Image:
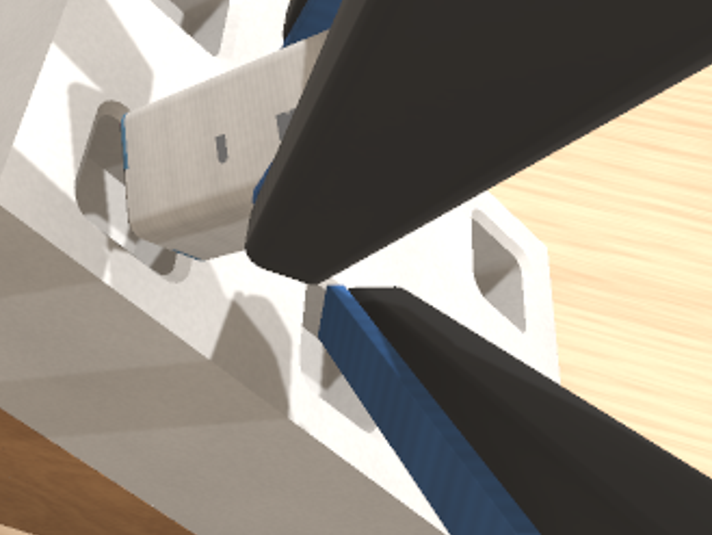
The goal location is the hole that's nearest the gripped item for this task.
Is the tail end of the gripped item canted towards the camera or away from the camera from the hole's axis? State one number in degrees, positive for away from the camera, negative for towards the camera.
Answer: 6.9
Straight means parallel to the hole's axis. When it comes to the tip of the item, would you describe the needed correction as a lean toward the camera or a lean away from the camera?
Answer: Away
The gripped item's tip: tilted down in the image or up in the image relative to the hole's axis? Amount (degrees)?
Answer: up, 6.2°
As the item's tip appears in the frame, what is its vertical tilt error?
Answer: Tip tilted up
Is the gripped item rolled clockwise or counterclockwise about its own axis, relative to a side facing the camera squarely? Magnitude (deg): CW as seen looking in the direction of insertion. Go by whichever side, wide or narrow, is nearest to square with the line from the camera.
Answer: clockwise, 25.6°
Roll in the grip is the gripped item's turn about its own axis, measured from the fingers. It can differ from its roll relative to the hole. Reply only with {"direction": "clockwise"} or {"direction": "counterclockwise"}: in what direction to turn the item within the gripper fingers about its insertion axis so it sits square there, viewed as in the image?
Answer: {"direction": "clockwise"}
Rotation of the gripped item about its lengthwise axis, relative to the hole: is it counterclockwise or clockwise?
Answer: counterclockwise
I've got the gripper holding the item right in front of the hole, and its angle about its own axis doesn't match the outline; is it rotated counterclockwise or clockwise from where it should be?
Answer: It's rotated 23.7° counterclockwise from where it should be.
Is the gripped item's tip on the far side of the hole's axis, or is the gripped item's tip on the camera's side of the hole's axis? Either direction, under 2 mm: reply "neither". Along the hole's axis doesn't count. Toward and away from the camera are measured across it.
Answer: camera's side
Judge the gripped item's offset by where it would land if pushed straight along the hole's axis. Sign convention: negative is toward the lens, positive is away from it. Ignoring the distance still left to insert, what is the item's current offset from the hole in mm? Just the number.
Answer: -3.0
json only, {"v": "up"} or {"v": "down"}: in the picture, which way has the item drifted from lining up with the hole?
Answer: {"v": "down"}
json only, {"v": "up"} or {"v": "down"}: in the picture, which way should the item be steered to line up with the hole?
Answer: {"v": "up"}
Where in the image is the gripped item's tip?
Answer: [160, 189]
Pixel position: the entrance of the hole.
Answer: [143, 189]
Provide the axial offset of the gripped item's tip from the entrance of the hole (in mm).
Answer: 4.6 mm
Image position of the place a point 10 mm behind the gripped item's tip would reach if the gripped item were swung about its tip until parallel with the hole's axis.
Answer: [229, 156]
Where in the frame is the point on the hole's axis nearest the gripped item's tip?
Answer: [171, 175]
